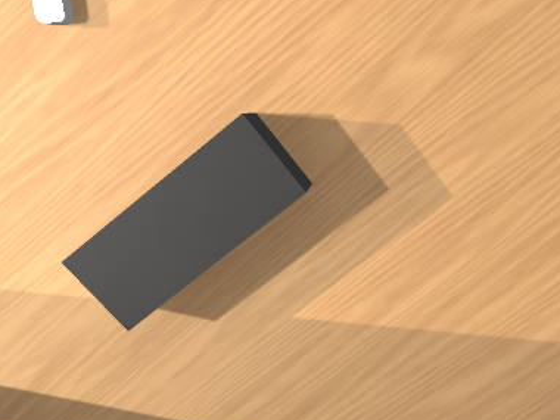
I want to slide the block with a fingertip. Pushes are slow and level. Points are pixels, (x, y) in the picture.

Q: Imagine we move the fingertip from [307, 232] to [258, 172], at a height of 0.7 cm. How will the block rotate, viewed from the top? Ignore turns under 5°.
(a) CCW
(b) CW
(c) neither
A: a
